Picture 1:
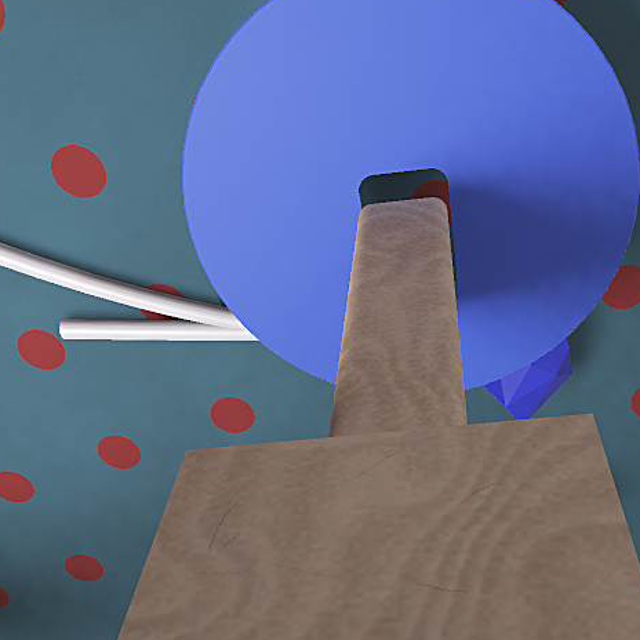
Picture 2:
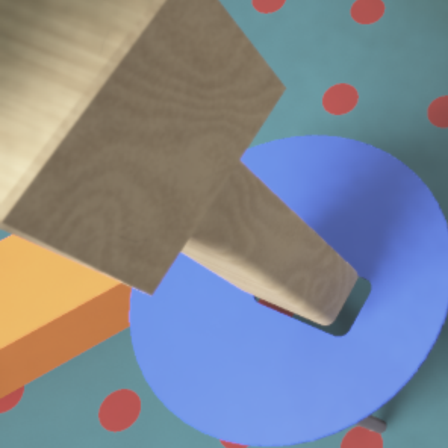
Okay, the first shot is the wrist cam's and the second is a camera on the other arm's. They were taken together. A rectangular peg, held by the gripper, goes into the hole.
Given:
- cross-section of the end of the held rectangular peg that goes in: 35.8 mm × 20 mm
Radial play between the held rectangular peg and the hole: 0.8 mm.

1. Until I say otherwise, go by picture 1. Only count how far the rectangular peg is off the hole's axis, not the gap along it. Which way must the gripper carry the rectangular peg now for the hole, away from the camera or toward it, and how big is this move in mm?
Toward the camera, 0.8 mm.
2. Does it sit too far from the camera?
Yes.
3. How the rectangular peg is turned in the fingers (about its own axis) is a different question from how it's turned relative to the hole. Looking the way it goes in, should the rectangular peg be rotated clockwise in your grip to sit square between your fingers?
Yes
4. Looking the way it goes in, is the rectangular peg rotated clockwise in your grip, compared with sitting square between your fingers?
No
